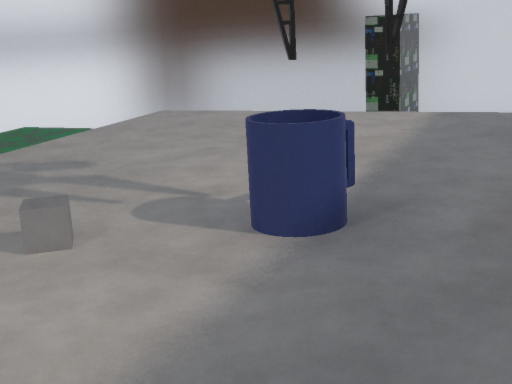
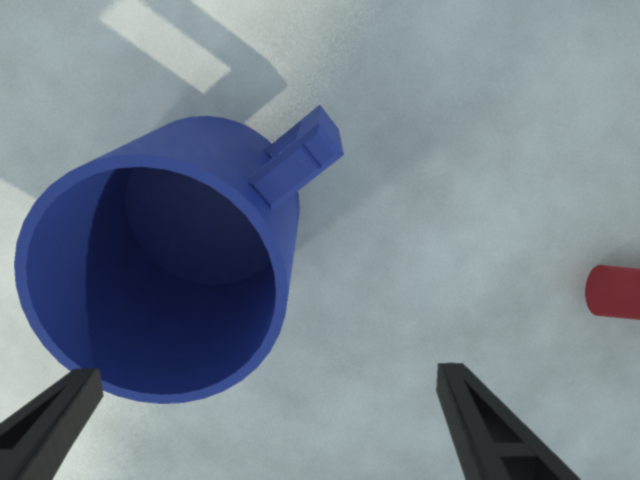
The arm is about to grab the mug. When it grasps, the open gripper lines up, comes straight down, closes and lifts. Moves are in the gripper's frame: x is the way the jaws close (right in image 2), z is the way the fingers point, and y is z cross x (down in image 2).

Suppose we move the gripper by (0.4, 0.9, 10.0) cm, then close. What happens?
It's held firmly, and lifts cleanly.

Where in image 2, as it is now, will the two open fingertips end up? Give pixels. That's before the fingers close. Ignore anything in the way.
(212, 256) and (396, 253)
